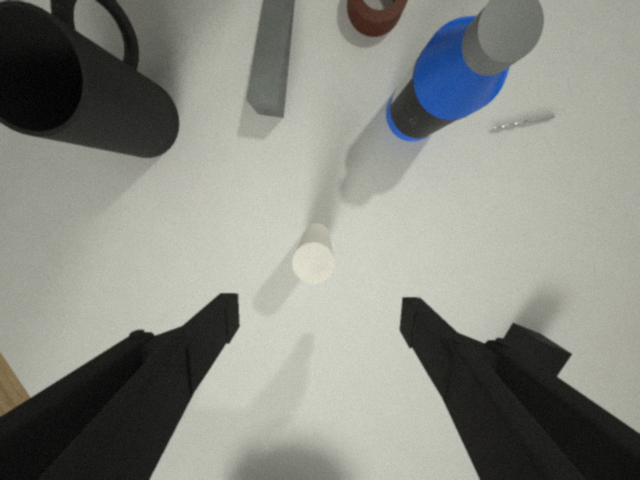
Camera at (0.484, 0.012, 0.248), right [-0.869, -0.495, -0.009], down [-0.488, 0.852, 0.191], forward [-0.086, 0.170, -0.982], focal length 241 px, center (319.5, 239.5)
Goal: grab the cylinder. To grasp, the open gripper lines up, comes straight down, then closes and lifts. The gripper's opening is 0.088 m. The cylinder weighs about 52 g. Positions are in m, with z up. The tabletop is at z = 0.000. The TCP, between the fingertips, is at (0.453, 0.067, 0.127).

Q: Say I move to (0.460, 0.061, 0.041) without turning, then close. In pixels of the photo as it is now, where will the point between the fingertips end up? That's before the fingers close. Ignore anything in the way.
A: (317, 256)

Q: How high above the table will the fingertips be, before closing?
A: 0.041 m

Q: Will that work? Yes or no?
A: Yes
